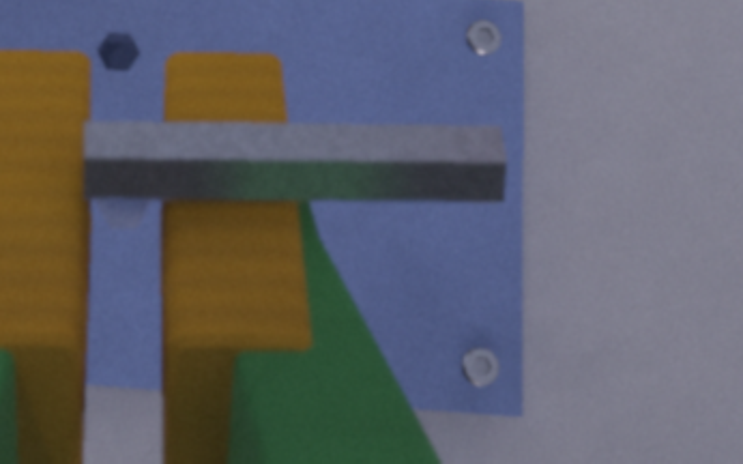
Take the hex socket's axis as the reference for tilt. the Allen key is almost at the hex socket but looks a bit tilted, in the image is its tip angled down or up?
its tip is angled up.

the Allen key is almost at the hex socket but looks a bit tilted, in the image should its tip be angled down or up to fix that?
its tip should be angled down.

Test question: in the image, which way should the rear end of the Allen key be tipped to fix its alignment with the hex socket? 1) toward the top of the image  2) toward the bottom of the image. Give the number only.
1

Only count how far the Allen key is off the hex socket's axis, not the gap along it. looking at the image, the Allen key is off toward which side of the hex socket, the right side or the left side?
the left side

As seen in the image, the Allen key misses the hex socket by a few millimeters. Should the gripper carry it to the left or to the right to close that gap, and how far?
To the right, 0.7 mm

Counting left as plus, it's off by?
0.7 mm

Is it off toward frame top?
No

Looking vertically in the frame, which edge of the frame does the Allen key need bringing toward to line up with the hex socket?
The top edge

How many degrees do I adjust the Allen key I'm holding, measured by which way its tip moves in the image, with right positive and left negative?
-2°
